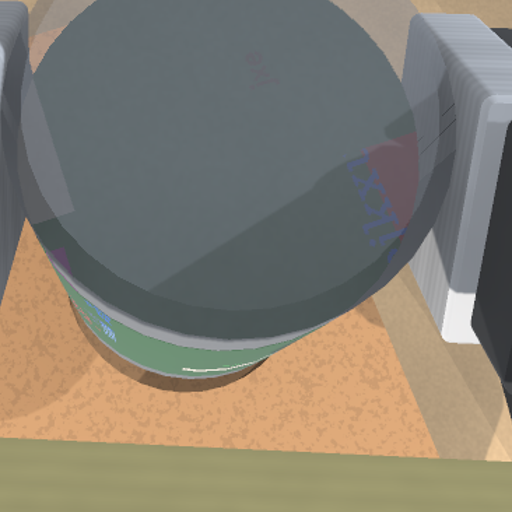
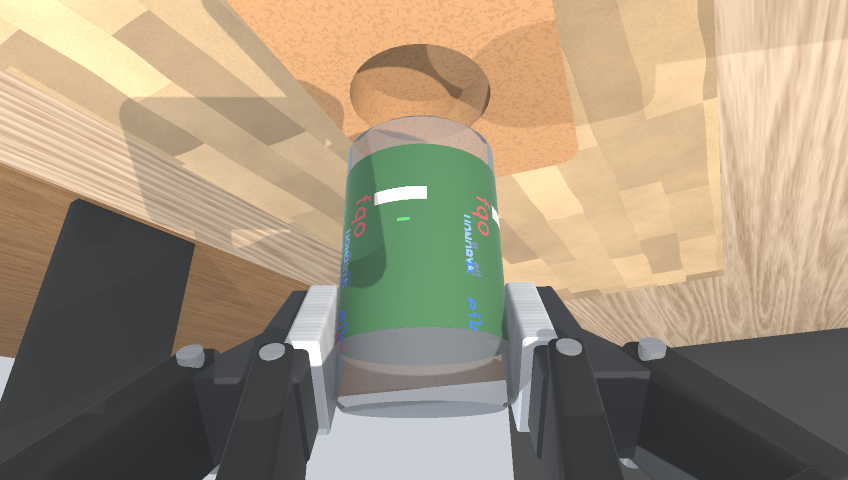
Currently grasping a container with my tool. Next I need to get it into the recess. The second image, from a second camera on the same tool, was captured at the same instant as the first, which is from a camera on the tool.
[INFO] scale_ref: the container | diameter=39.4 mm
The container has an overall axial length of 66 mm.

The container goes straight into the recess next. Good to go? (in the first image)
Yes. It's lined up and straight, so guide it straight in.
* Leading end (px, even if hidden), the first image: [189, 244]
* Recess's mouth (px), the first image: [183, 267]
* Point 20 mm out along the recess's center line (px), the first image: [189, 246]
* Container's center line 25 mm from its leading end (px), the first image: [199, 207]
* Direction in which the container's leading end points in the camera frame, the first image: [0.02, 0.35, 0.93]
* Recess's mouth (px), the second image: [420, 98]
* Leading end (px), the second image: [420, 157]
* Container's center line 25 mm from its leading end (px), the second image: [421, 239]
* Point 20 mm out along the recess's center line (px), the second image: [420, 155]
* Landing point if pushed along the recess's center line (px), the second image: [420, 99]
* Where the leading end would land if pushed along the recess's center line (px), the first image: [183, 266]
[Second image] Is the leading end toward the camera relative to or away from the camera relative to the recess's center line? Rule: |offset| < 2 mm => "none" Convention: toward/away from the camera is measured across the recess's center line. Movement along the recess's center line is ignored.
none
